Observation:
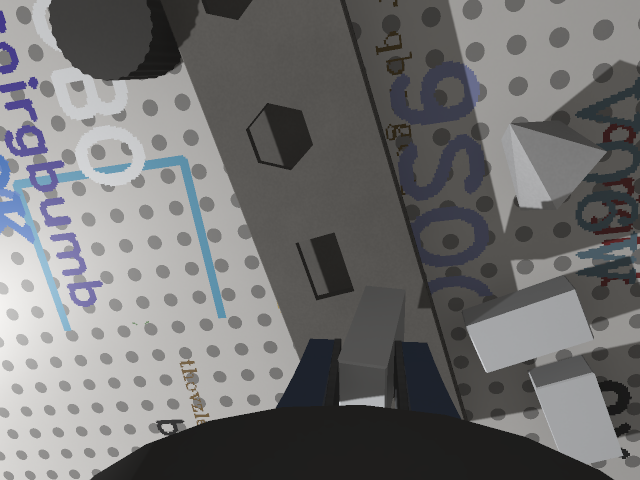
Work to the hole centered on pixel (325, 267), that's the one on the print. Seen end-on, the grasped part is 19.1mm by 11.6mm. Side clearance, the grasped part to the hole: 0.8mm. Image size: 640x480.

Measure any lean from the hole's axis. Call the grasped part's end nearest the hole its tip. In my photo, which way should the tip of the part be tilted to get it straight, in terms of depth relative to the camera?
Away from the camera
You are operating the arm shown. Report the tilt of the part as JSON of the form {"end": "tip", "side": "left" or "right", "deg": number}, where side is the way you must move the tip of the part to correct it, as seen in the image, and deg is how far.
{"end": "tip", "side": "left", "deg": 7}
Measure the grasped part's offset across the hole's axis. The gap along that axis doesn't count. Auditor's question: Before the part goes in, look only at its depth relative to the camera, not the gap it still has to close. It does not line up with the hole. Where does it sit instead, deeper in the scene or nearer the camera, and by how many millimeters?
Deeper in the scene, 7 mm
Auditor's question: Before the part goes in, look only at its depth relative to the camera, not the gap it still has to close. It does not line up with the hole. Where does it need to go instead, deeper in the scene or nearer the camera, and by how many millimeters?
Nearer the camera, 7 mm
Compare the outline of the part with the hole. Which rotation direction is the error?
Clockwise
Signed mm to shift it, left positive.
21 mm
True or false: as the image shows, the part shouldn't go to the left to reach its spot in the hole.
False
